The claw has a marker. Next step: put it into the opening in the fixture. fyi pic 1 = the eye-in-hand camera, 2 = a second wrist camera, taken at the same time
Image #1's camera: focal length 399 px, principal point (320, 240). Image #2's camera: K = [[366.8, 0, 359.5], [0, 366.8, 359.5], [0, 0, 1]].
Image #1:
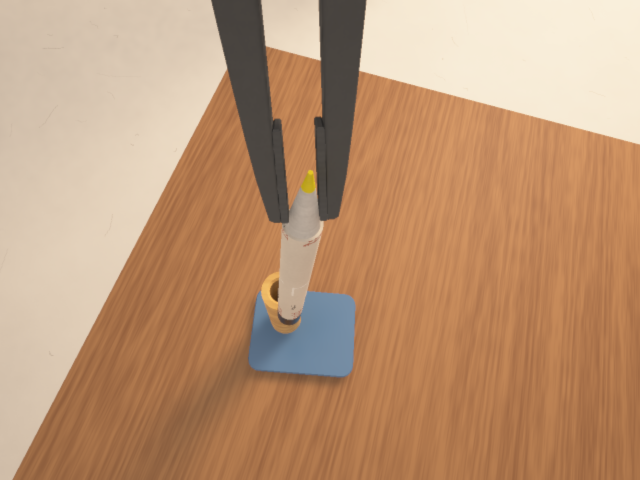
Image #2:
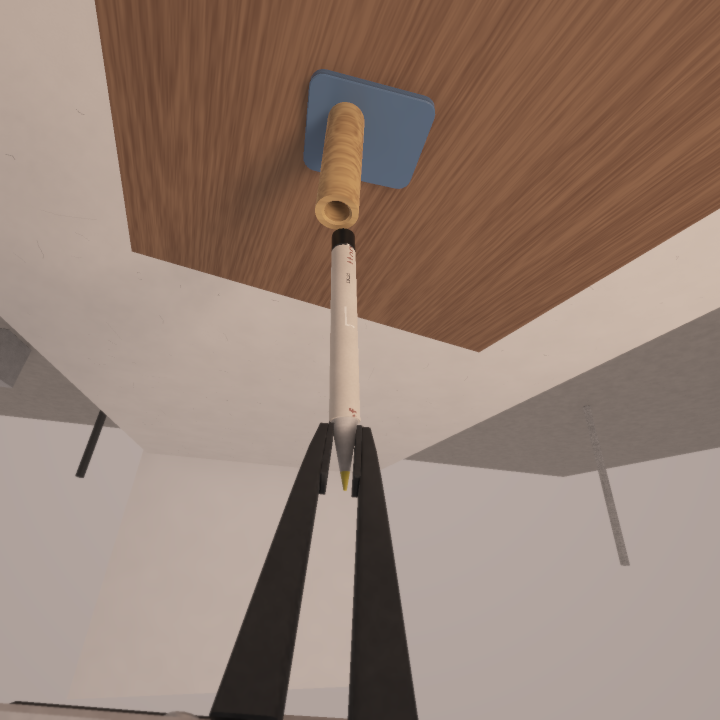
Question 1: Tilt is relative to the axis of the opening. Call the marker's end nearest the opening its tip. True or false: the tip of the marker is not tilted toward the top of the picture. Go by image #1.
True
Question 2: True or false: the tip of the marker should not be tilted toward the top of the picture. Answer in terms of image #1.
False
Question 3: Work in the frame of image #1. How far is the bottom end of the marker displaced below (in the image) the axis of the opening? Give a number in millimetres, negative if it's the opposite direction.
12.0
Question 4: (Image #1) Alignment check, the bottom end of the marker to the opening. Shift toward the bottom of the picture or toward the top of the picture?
Up
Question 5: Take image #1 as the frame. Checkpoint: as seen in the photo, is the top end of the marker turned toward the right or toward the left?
right
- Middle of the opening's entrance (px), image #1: (281, 290)
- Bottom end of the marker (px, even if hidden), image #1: (289, 314)
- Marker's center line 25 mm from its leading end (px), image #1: (291, 298)
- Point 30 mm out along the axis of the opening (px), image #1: (278, 271)
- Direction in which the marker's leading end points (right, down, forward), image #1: [-0.11, 0.43, 0.90]
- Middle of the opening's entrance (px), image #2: (336, 213)
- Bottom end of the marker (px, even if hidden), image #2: (343, 236)
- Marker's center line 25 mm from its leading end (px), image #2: (343, 275)
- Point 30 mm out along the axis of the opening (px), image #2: (331, 264)
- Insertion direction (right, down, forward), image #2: [0.04, -0.89, 0.45]
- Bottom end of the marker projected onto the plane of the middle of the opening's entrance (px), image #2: (343, 234)
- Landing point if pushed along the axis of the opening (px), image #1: (289, 314)
